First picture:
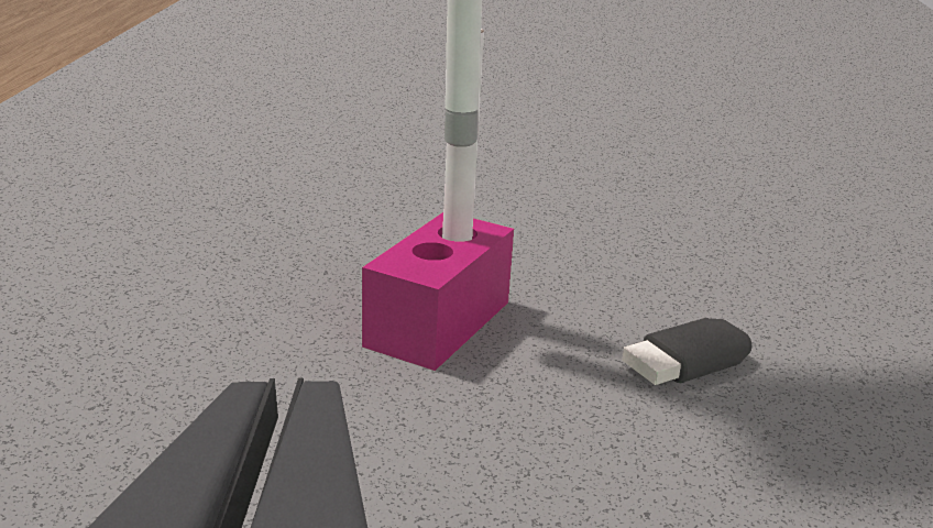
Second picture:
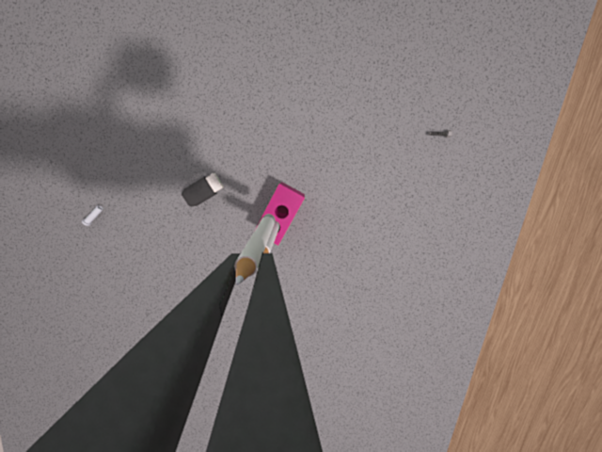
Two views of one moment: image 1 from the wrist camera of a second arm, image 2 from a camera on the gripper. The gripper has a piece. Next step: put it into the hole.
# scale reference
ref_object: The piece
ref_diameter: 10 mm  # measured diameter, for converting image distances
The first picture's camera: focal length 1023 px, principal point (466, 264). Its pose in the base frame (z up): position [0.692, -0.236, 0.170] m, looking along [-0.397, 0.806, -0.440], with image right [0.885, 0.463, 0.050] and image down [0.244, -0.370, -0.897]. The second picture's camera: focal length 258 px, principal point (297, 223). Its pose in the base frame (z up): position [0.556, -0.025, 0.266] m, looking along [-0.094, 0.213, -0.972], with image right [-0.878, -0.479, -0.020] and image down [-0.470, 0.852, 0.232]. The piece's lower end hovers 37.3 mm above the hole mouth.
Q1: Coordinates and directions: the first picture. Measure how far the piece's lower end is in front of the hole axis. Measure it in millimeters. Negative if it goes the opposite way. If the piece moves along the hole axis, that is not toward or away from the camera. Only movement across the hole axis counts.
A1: 0.8
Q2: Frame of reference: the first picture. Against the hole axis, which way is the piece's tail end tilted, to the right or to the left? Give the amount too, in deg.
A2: left, 1°
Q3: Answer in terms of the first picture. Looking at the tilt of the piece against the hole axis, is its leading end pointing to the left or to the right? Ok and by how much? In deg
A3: right, 1°
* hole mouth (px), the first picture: (432, 251)
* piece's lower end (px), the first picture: (460, 142)
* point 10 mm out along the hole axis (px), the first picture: (433, 222)
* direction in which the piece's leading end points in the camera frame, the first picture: [-0.03, 0.90, 0.44]
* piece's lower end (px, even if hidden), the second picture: (269, 219)
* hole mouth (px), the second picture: (281, 212)
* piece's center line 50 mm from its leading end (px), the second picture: (260, 237)
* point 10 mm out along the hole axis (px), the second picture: (280, 214)
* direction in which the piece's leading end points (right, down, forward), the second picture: [0.00, -0.23, 0.97]
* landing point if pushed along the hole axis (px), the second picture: (274, 210)
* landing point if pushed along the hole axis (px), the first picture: (455, 253)
